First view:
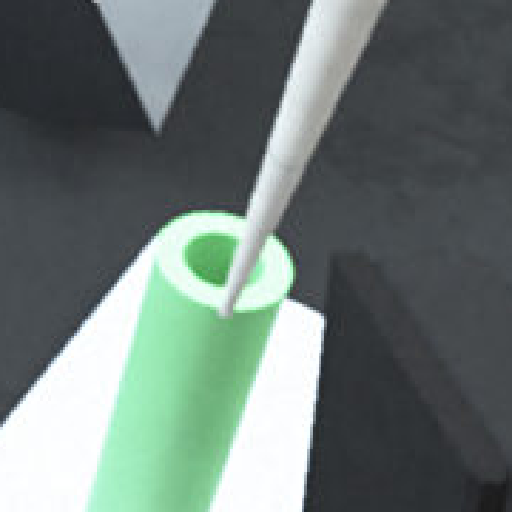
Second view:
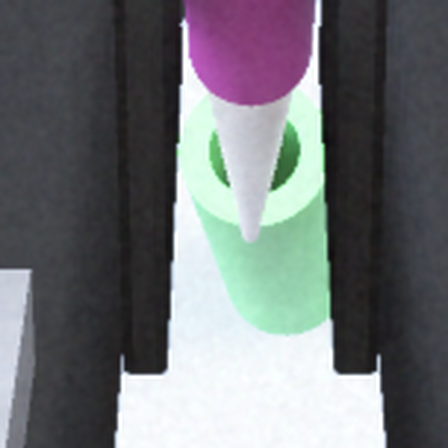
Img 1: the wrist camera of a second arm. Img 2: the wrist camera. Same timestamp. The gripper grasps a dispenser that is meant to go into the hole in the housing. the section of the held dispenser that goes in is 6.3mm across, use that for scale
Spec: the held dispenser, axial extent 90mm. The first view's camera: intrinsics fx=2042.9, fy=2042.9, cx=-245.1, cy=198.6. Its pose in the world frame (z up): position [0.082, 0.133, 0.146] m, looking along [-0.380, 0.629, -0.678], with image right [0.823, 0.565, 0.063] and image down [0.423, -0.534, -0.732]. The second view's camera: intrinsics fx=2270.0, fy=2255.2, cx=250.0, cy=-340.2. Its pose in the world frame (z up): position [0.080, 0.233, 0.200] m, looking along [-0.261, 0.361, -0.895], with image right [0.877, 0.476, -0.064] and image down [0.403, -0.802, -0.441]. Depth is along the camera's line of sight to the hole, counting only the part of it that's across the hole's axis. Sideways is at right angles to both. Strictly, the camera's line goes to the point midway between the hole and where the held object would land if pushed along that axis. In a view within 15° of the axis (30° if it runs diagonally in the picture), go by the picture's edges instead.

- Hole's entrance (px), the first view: (223, 260)
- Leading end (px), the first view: (225, 312)
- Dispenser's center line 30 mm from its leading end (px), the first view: (335, 35)
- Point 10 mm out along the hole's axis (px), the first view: (249, 177)
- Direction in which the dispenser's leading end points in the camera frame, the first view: [-0.13, 0.74, 0.66]
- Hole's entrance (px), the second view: (254, 149)
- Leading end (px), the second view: (250, 234)
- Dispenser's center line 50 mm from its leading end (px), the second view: (250, 25)
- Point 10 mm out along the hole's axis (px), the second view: (246, 117)
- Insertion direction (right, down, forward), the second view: [0.06, 0.44, 0.90]
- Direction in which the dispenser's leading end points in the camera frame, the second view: [0.00, 0.47, 0.88]
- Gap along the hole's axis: 0.2 mm
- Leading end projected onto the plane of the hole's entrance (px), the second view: (250, 234)
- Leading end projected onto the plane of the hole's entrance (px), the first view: (224, 314)

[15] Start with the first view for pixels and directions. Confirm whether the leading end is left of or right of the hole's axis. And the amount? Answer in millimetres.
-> Right, 1.5 mm

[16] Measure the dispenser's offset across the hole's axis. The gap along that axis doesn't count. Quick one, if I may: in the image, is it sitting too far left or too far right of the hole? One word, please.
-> right

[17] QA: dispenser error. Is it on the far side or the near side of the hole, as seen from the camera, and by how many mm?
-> Near side, 6.6 mm

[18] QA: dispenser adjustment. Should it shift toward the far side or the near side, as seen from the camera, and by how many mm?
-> Far side, 6.6 mm

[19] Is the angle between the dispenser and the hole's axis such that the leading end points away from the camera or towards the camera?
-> Towards

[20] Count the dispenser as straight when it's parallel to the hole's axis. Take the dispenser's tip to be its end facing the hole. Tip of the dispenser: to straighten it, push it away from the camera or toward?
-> Away

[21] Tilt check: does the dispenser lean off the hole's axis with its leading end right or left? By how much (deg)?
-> Left, 3°

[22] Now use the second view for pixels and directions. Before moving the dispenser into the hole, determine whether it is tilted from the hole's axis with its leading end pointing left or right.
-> Left
